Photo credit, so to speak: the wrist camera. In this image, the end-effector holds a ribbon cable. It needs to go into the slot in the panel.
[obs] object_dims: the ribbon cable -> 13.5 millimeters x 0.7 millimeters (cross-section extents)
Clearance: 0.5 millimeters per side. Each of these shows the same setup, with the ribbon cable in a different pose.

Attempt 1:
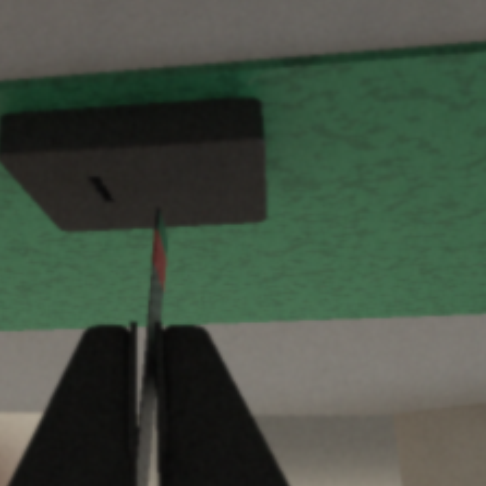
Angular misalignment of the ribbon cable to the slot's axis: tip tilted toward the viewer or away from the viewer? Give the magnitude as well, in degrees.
away, 9°
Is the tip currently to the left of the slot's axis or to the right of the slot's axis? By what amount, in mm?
right, 11 mm
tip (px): (162, 224)

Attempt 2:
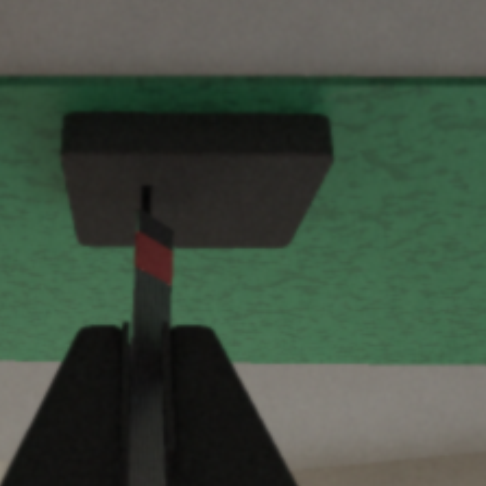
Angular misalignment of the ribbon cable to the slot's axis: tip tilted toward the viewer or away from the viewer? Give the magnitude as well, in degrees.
toward, 1°
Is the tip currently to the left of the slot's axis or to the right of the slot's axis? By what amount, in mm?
right, 2 mm
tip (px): (155, 220)

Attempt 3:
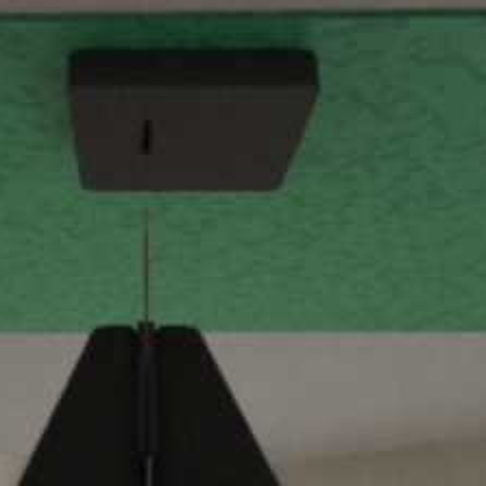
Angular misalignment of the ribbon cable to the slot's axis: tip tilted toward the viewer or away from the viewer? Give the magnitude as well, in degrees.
0°
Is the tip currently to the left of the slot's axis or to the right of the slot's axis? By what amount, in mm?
0 mm
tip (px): (146, 221)

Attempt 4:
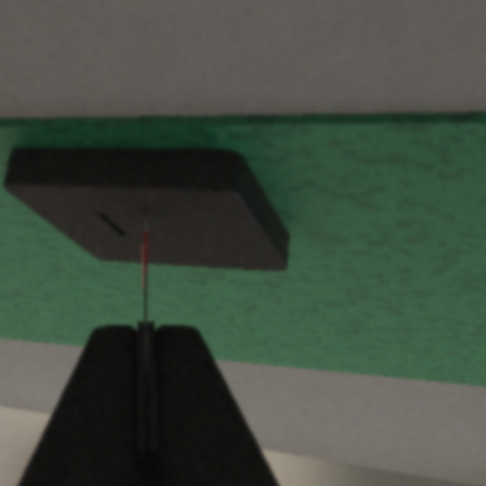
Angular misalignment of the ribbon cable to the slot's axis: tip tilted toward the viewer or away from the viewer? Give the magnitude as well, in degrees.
away, 3°
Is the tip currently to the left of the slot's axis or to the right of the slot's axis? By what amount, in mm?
right, 6 mm
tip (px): (145, 221)
